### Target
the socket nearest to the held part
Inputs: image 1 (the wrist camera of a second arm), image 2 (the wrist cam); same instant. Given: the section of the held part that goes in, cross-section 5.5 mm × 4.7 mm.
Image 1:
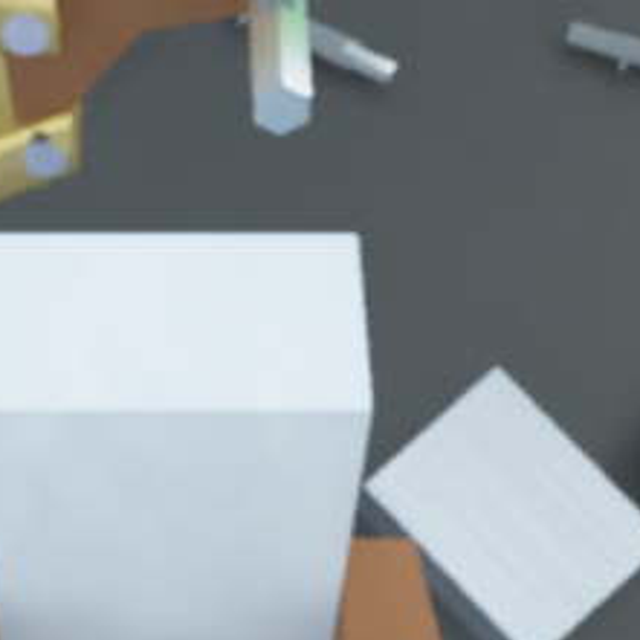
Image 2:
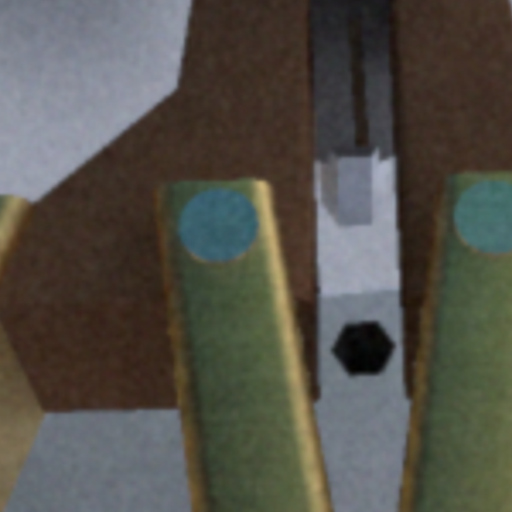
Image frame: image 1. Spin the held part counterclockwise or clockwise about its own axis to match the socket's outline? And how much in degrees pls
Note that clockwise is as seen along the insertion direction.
1° counterclockwise
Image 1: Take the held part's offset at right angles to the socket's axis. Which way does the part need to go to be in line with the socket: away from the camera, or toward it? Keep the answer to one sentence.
It needs to go toward the camera.
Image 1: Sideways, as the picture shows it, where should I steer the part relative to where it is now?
Further left
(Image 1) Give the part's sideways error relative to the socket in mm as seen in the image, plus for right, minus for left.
+2.9 mm
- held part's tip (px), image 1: (281,109)
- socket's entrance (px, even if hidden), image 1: (256,344)
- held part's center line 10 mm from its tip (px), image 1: (277,30)
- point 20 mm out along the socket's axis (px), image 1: (249,159)
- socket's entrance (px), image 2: (363,348)
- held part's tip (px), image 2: (353,201)
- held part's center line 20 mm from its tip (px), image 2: (352,85)
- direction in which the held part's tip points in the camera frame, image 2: [0.02, 0.50, 0.87]
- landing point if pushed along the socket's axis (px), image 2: (357,320)
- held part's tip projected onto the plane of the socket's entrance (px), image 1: (294,348)
